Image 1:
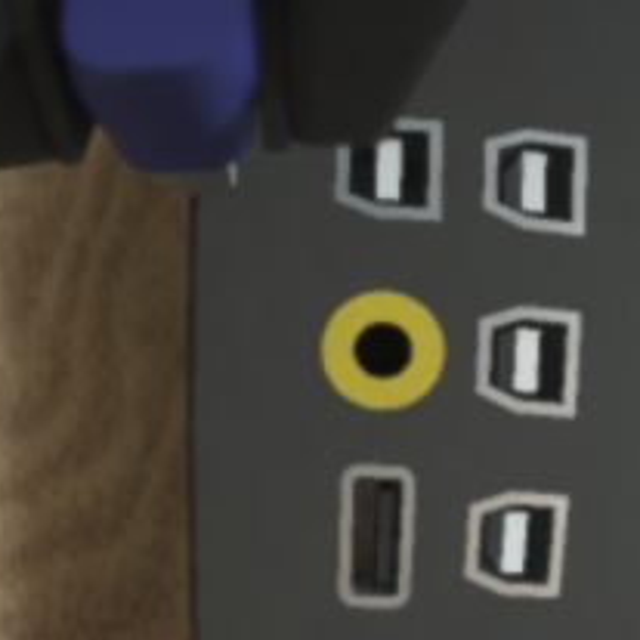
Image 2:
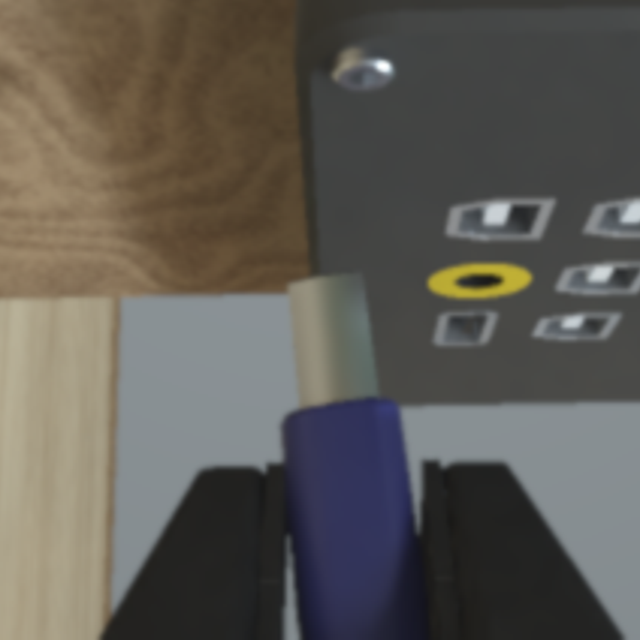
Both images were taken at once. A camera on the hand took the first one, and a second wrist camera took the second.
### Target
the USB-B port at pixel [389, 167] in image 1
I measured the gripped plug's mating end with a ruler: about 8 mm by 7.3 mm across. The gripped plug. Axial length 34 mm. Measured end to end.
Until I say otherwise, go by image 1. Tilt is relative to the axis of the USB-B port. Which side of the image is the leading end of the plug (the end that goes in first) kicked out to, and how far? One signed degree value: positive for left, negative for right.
6°

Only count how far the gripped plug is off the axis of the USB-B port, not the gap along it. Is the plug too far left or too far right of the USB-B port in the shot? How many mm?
Left, 17.6 mm
